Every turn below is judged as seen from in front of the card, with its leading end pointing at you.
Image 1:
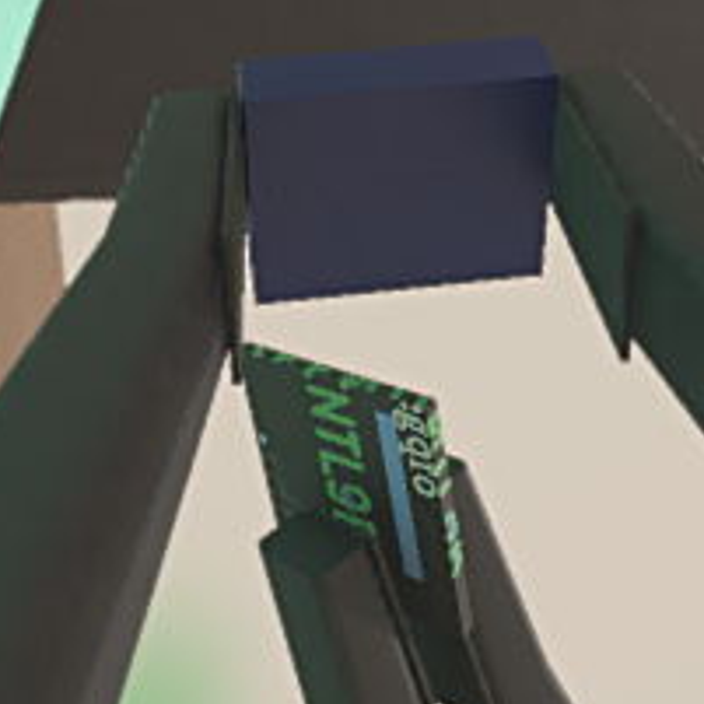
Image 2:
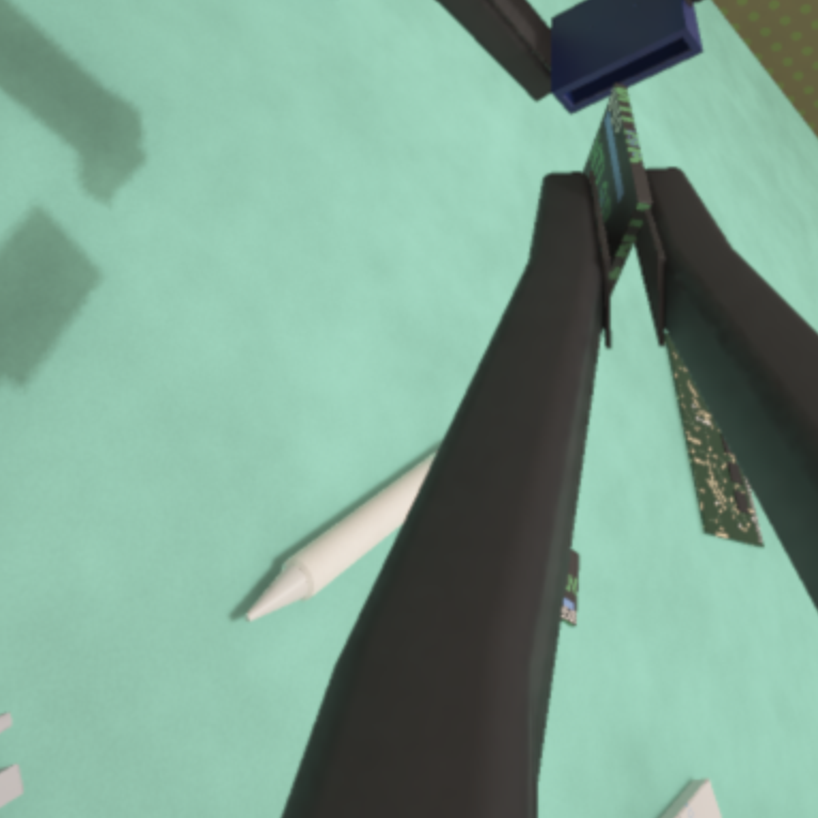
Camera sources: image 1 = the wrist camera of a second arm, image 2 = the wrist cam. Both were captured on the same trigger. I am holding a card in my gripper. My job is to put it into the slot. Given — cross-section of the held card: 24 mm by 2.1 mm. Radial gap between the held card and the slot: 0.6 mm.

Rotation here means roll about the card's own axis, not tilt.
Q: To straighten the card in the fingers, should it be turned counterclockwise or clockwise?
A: Clockwise
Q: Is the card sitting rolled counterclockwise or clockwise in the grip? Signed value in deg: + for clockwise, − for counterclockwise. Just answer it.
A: -18
